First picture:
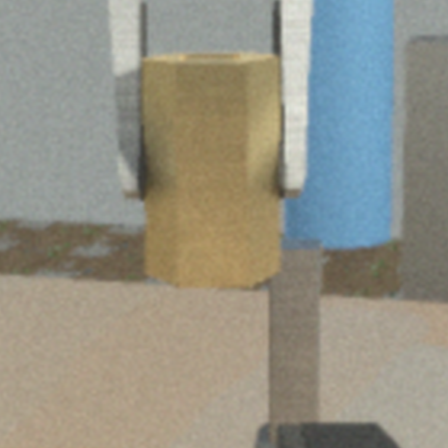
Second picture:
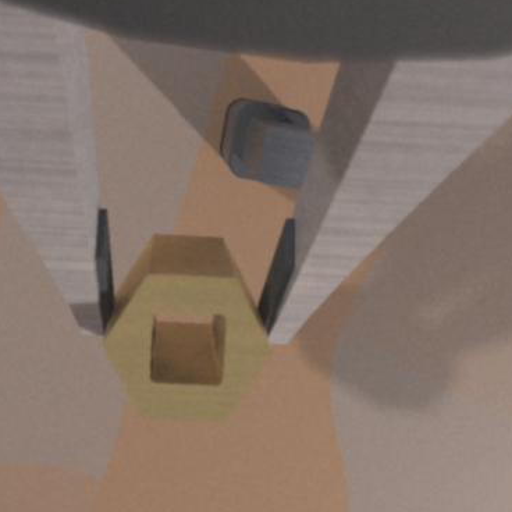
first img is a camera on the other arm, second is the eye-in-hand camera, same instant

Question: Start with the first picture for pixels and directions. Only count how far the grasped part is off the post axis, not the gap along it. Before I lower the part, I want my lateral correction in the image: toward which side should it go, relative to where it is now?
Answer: The right.

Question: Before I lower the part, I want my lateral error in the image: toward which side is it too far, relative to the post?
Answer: The left.

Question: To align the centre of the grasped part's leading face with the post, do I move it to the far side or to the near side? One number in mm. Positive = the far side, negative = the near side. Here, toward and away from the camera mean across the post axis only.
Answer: 24

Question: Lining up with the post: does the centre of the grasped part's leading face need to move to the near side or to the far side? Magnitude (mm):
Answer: 24 mm to the far side

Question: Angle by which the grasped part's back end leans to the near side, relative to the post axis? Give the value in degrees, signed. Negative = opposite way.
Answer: 0.0

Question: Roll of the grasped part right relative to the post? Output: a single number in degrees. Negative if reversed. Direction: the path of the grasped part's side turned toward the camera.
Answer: 6.8
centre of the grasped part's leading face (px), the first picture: (212, 274)
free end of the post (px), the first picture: (295, 243)
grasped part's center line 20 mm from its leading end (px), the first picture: (211, 160)
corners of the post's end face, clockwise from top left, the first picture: (271, 237), (321, 238), (320, 249), (268, 249)
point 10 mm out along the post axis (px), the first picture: (295, 192)
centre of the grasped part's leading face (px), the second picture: (185, 294)
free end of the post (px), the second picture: (290, 158)
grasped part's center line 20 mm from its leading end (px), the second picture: (186, 320)
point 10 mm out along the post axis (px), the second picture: (296, 163)
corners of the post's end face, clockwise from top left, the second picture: (267, 124), (323, 135), (312, 191), (256, 182)
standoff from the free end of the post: 0 mm
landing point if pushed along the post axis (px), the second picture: (185, 293)
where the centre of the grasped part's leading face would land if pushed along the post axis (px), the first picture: (212, 274)

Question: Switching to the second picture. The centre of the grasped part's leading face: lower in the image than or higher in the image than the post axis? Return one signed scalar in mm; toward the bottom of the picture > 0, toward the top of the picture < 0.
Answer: 23
